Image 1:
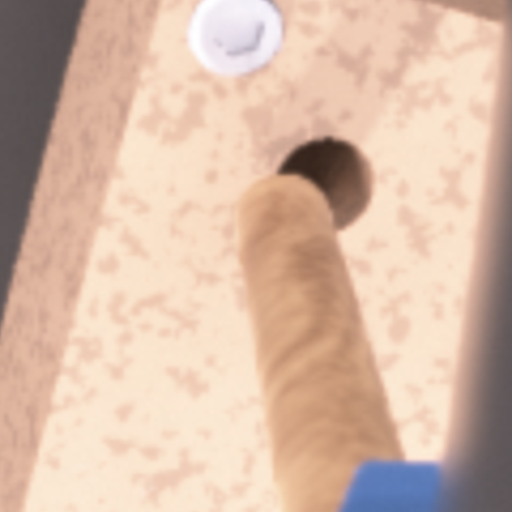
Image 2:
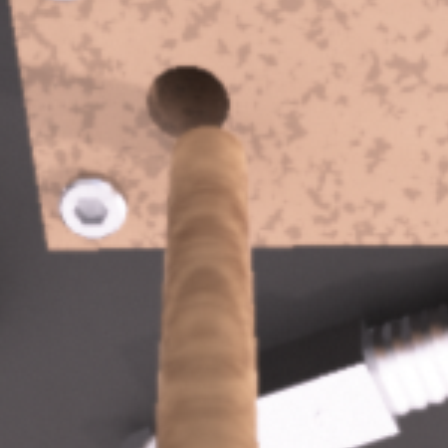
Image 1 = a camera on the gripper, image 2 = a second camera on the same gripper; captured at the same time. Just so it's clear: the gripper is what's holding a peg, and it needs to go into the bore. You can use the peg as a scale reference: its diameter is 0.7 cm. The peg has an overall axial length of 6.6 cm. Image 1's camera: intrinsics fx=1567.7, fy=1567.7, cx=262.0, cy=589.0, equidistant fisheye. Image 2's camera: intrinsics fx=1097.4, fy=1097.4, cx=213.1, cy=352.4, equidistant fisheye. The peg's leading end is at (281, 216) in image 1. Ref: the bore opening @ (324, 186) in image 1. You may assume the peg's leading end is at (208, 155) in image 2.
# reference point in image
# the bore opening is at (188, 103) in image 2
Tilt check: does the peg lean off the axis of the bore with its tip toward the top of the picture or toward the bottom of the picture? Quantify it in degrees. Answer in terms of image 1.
up, 2°
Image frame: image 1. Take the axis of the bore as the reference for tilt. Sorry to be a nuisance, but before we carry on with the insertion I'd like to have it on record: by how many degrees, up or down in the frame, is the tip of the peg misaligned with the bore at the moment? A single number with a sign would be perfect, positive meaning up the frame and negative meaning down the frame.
+2°
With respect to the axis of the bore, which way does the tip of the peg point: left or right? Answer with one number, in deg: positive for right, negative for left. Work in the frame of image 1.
8
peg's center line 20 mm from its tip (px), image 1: (308, 334)
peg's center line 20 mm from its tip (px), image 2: (207, 293)
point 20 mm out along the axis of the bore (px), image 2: (164, 204)
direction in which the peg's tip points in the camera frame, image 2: [0.00, -0.68, 0.73]
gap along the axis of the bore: 3.6 mm
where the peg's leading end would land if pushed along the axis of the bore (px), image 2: (211, 138)
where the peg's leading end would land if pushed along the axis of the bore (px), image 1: (270, 199)
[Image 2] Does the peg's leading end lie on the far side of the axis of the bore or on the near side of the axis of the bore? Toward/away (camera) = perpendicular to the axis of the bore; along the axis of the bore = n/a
far side
